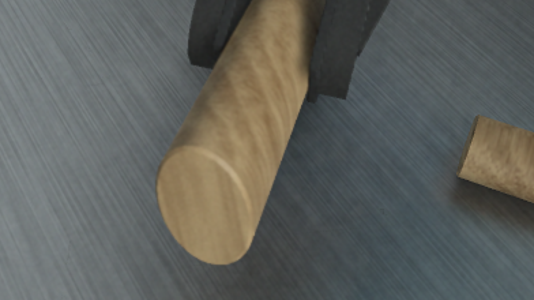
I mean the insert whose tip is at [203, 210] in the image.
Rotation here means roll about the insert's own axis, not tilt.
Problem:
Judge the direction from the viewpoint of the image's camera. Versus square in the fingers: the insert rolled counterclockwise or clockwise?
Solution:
Counterclockwise
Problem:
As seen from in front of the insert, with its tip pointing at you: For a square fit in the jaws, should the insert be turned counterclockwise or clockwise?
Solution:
Clockwise
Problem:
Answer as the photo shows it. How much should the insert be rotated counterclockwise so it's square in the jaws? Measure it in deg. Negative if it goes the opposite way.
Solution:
-17
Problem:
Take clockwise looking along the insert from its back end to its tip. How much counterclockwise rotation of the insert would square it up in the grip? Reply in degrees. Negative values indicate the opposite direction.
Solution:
+17
